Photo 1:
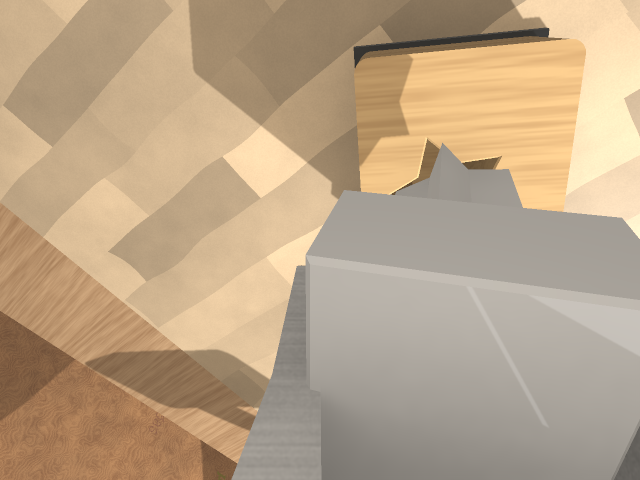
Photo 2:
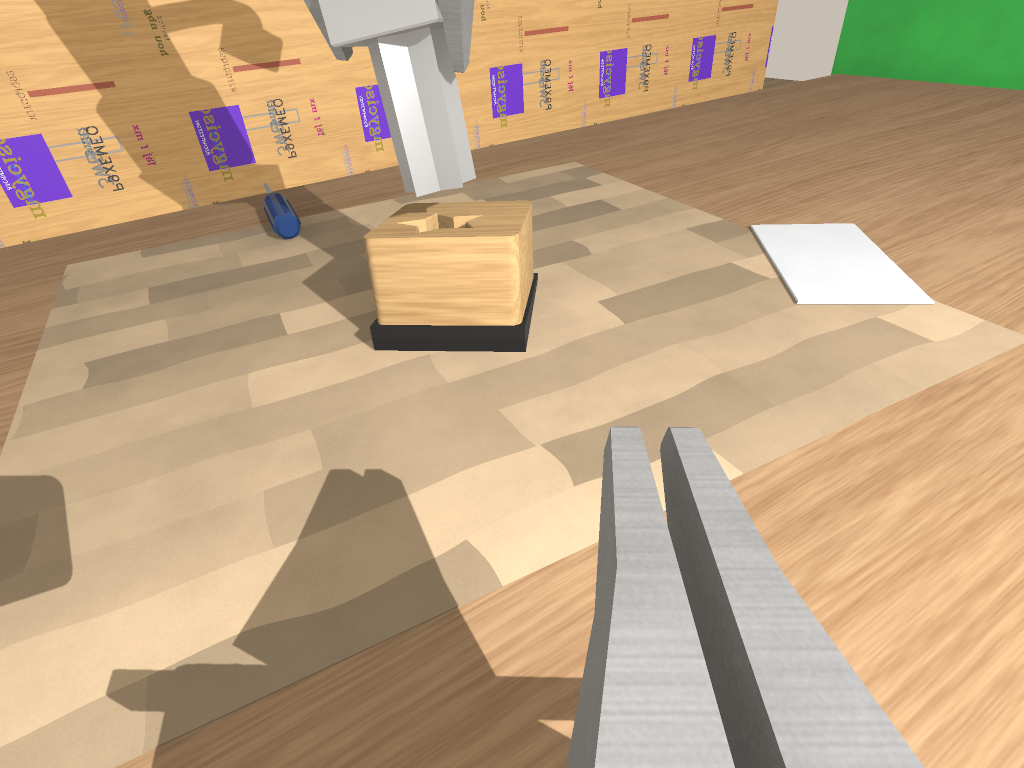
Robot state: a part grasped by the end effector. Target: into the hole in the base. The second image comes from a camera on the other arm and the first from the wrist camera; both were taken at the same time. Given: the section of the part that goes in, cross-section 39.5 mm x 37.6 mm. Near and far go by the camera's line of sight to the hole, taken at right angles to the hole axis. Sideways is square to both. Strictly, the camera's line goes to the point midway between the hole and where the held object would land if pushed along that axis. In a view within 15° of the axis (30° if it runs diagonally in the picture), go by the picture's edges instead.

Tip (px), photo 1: [453, 197]
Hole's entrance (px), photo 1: [445, 195]
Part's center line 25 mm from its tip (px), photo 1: [453, 225]
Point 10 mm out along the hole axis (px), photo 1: [449, 203]
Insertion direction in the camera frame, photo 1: [0.12, -0.43, 0.90]
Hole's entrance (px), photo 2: [441, 222]
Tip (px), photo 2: [440, 187]
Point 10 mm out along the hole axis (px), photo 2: [439, 203]
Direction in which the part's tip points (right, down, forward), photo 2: [0.18, 0.86, 0.48]
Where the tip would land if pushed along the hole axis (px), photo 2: [443, 219]
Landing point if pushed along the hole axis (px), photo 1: [447, 182]

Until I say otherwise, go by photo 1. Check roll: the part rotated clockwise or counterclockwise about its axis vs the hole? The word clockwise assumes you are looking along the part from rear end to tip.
Clockwise

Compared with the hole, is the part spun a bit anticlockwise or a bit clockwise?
clockwise

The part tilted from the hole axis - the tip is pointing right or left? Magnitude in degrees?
8 degrees right

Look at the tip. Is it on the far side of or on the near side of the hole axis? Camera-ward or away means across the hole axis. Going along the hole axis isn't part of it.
Near side

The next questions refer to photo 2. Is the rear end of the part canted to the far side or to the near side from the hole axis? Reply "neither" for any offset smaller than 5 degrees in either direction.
neither

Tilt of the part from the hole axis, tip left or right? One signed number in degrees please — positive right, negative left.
8
